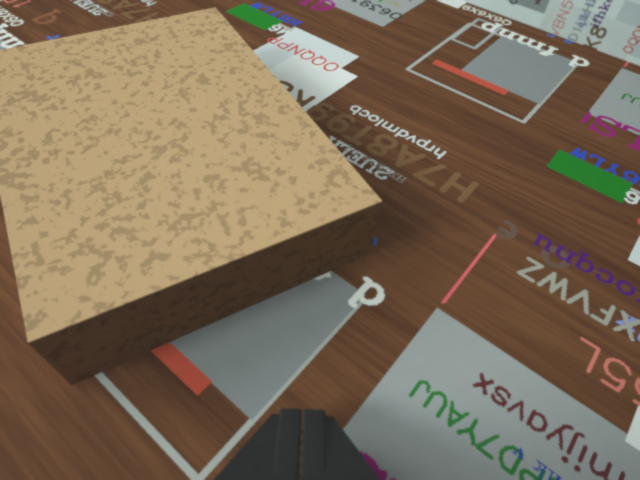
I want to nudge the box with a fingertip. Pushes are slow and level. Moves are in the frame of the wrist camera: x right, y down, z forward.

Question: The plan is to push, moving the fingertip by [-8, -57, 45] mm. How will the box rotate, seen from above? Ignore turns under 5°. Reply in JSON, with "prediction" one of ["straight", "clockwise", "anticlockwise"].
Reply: {"prediction": "anticlockwise"}
